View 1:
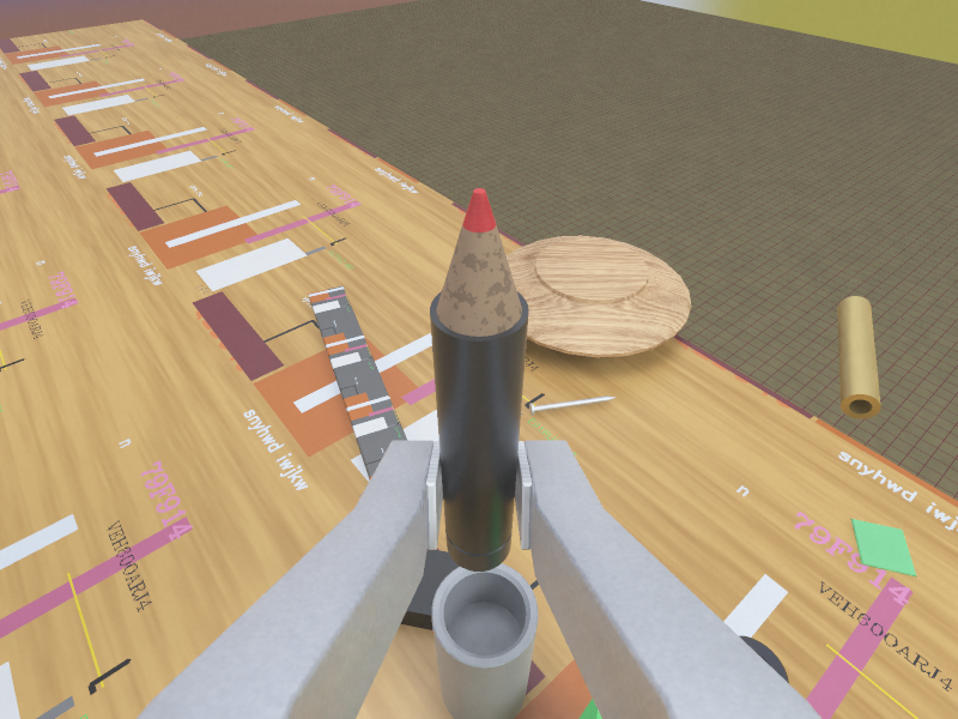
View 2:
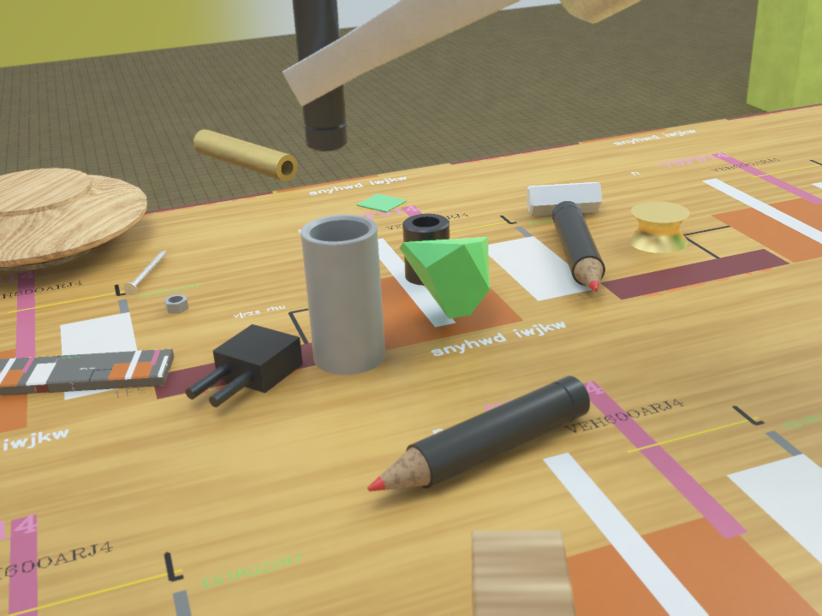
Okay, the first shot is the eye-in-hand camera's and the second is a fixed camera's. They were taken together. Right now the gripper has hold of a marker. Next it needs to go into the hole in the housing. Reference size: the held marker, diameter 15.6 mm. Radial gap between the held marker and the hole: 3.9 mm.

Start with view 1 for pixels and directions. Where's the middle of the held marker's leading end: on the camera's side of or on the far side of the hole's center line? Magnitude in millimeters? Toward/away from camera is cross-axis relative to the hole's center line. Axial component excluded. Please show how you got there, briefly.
View 1: leading end at (478, 543), hole at (484, 609)
View 2: leading end at (327, 145), hole at (338, 228)
Let g be the gap along the axis, d the offset away from view 1's camera, and s the offset to the right in view 1
s ≈ -1.7 mm
In view 1 it looks 14.7 mm out along the axis: 0.4 g + 0.92 d + 0.01 s = 14.7
In view 2 it looks 31.1 mm out along the axis: 0.92 g + 0.17 d + 0.34 s = 31.1
Solving: g = 34.2 mm, d = 1.1 mm
=> far side, 1.1 mm

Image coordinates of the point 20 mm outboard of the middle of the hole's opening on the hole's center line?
(485, 575)

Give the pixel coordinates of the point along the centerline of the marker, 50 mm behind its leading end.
(479, 401)

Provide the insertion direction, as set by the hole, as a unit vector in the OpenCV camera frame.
[0.00, 0.74, 0.68]

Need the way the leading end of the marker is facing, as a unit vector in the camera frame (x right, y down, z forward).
[0.00, 0.74, 0.68]

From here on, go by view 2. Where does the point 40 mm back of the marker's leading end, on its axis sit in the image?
(317, 36)

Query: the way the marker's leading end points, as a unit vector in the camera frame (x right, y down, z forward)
[0.04, 0.89, 0.46]

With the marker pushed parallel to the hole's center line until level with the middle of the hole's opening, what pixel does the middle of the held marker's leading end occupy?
(334, 229)

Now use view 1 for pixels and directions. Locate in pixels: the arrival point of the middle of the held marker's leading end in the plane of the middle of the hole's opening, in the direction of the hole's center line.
(478, 605)

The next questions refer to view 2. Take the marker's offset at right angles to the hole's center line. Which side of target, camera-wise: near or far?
Near.
